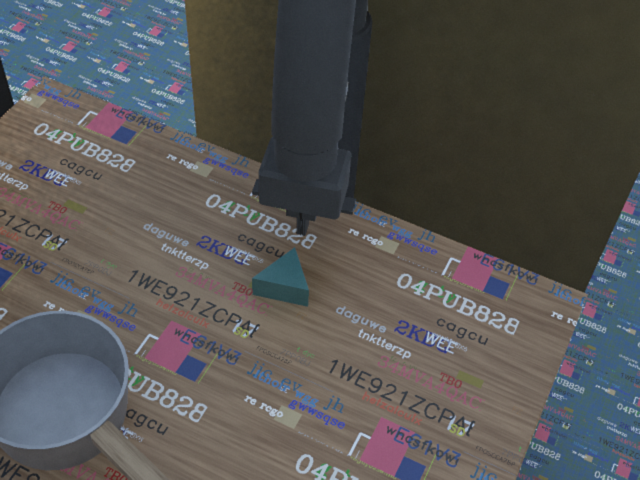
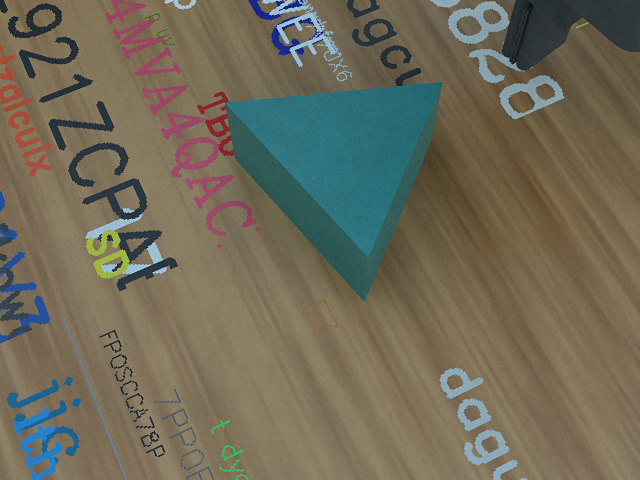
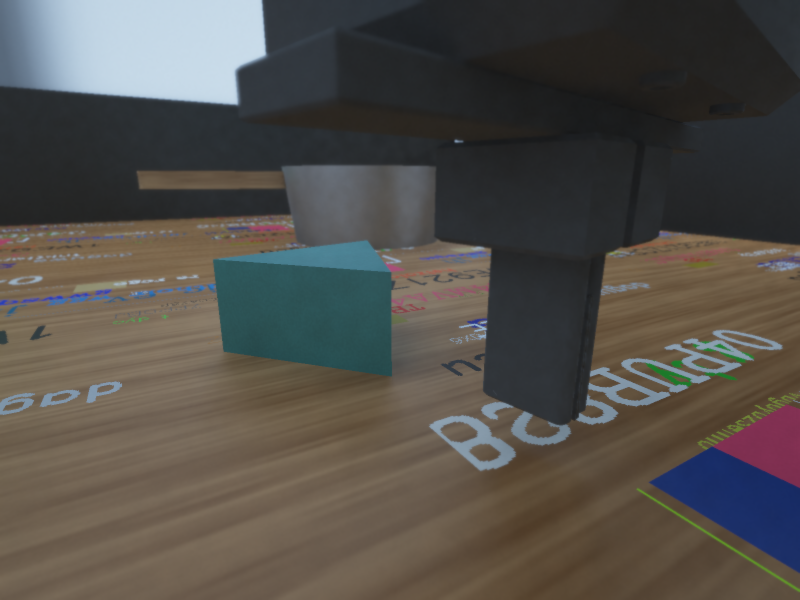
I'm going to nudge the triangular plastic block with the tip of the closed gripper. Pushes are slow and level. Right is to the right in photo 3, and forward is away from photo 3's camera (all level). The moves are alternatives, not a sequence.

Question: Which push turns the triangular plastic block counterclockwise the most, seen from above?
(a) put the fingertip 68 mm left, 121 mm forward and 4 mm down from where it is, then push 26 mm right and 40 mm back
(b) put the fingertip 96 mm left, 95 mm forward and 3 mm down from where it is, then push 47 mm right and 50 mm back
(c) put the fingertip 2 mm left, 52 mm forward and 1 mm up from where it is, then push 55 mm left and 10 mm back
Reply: (b)
